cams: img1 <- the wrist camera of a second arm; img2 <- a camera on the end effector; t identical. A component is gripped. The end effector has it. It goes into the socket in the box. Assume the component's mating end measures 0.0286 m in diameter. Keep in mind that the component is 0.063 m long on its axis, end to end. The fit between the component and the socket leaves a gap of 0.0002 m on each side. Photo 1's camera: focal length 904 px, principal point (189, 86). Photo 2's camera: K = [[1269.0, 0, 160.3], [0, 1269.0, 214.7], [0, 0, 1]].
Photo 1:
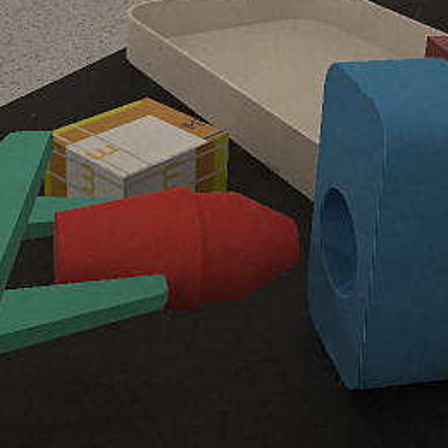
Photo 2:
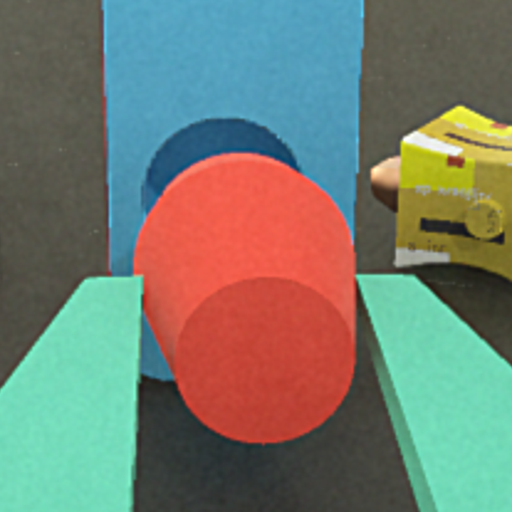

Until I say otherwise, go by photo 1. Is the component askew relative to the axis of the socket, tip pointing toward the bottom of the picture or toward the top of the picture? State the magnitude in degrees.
1 degree down

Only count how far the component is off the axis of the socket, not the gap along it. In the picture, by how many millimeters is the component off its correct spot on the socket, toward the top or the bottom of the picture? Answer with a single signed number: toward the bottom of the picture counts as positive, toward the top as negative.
-1.1 mm

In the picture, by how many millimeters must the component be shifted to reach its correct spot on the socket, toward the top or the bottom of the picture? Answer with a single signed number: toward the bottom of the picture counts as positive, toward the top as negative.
+1.1 mm

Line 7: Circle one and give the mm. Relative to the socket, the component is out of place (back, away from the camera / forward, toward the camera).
Forward, toward the camera, 1.7 mm

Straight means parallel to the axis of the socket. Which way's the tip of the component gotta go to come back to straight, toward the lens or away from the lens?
Toward

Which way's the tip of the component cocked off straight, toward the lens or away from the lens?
Away
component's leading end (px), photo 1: (291, 241)
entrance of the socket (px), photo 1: (337, 242)
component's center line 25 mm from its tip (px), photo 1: (202, 247)
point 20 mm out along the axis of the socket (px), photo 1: (267, 248)
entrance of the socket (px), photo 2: (223, 197)
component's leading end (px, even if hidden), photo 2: (232, 212)
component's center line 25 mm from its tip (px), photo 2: (242, 260)
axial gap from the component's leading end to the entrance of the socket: 13.4 mm
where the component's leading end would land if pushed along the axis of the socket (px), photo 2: (228, 187)
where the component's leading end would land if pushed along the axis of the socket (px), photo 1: (338, 237)

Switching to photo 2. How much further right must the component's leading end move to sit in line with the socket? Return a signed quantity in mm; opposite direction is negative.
-1.1

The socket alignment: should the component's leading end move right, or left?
left
